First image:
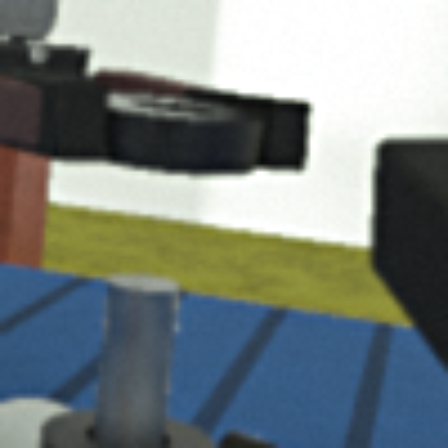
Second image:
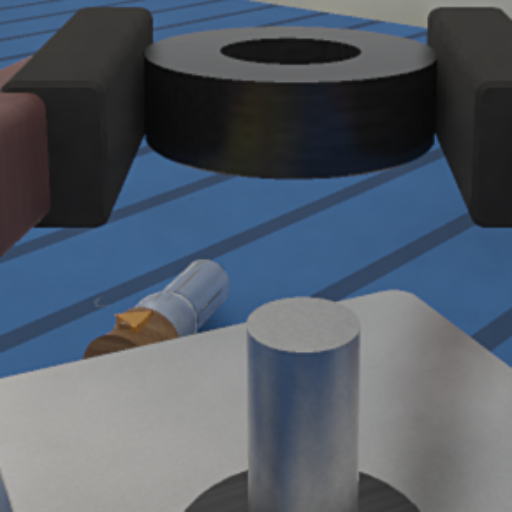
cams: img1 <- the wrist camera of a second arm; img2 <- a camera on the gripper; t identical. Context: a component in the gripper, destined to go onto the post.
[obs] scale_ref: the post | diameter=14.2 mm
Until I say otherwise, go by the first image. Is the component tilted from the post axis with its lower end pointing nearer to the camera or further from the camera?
further
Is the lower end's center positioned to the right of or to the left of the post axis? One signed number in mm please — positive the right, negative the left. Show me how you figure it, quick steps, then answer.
Lower end at [166, 160], post at [144, 282]
Gap along the axis ≈ 24.3 mm
Pushed straight on, it lands at [153, 283]
Its miss has a component of 9.4 px to the right
Scale that way ≈ 5.12 px/mm
Offset = 9.4 / 5.12 = 1.8 mm
=> +1.8
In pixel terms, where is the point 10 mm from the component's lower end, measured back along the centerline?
[172, 109]
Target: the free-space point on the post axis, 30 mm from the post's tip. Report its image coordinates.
[160, 130]
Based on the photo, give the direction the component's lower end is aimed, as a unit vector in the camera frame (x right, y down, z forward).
[-0.10, 0.99, 0.12]
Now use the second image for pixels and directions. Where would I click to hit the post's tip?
[303, 323]
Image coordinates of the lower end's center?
[289, 135]
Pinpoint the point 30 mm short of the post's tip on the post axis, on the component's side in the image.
[304, 91]
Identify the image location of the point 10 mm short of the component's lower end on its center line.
[290, 54]
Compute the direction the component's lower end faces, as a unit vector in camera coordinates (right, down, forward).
[-0.01, 0.99, 0.14]
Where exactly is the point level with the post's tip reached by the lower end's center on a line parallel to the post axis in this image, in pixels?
[289, 320]
